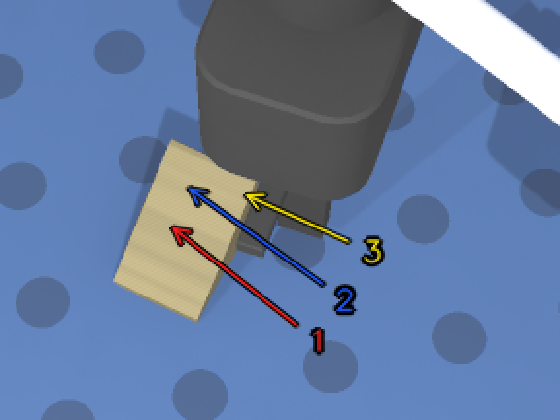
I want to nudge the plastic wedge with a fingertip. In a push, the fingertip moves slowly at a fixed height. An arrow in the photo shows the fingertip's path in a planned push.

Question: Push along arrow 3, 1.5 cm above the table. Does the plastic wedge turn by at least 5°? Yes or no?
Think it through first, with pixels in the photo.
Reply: The push goes from [348, 241] to [247, 195].
In the photo, it goes mostly left.
The center of mass is at [193, 221]. Projected to the push's height, it's at [193, 216].
The push's line passes above the center of mass.
Pushing left, above the center of mass, turns it counterclockwise.
Answer: Yes
